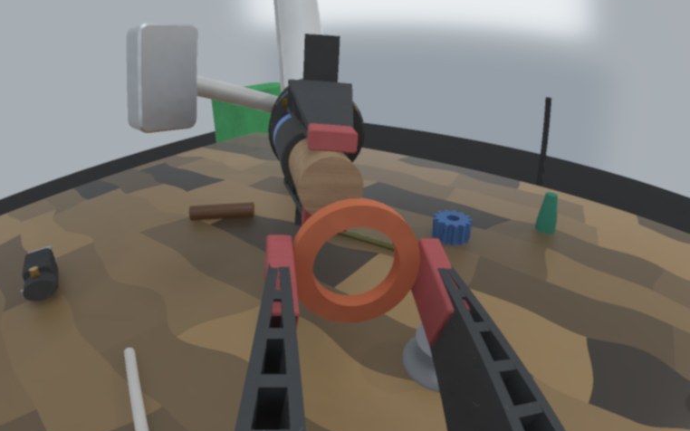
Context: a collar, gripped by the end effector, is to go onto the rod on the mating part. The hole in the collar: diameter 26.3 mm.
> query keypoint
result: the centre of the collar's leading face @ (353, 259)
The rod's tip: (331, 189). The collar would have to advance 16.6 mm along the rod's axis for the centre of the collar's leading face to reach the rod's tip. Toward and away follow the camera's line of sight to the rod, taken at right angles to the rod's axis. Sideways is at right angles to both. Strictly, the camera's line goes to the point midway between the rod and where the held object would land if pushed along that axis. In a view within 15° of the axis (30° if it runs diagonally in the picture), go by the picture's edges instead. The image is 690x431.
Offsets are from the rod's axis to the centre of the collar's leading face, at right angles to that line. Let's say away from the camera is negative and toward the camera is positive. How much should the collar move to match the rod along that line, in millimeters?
+17.2 mm

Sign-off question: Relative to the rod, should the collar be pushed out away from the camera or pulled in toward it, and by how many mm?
In toward the camera, 17.2 mm
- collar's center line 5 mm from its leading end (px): (356, 266)
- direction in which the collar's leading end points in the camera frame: [0.04, -0.42, 0.90]
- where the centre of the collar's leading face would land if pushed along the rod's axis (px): (342, 236)
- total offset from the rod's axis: 17.7 mm
